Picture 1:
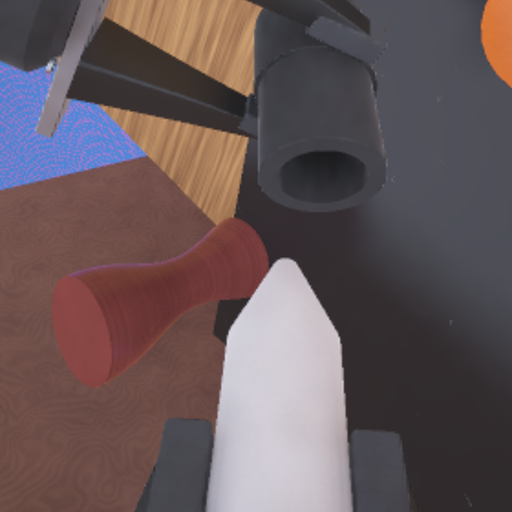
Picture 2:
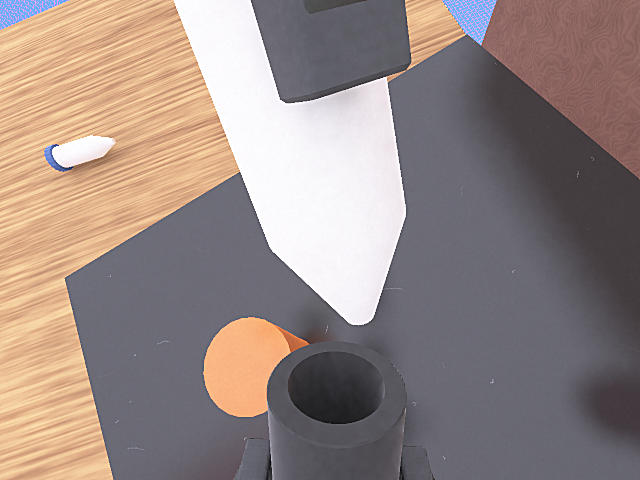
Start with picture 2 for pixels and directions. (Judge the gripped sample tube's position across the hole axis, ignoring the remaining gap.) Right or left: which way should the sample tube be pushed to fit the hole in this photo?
It should be pushed to the left.
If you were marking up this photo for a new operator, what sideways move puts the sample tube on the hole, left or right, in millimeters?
Left, 4.7 mm
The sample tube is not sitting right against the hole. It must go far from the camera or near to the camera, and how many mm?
Far from the camera, by 9.1 mm.
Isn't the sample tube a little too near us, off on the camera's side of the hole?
Yes
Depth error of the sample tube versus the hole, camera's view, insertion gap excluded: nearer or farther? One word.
nearer
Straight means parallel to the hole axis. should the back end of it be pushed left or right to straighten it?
right
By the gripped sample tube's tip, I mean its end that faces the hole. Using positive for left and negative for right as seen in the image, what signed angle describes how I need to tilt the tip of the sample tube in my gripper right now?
14°
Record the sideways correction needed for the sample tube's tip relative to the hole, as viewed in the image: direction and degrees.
Left, 14°
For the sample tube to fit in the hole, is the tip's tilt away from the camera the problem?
Yes
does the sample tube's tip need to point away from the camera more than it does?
no
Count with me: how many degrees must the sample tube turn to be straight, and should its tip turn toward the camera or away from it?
11 degrees, toward the camera.
